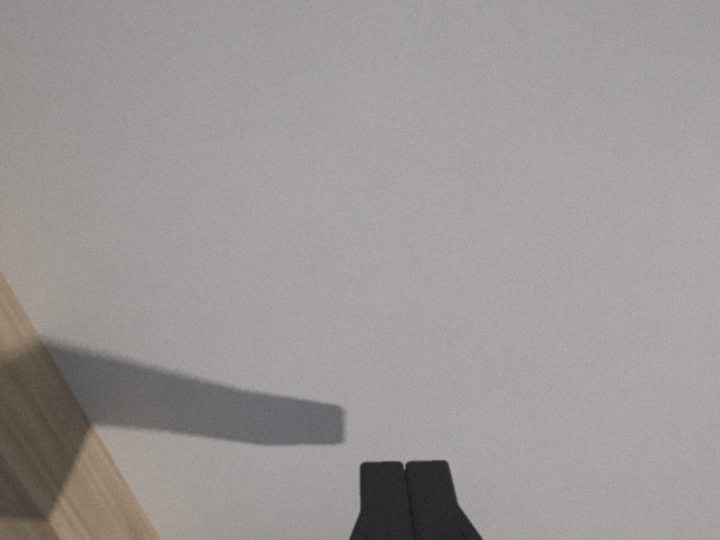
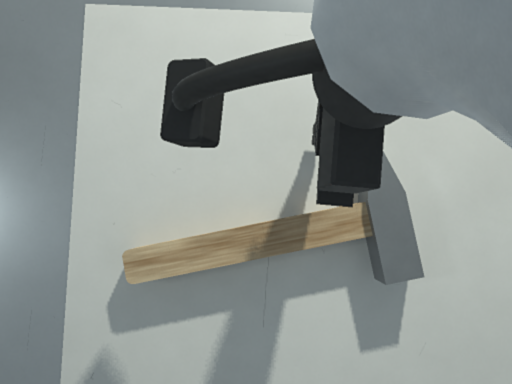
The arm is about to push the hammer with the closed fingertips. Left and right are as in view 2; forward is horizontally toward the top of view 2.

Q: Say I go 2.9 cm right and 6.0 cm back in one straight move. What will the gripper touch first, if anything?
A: The hammer
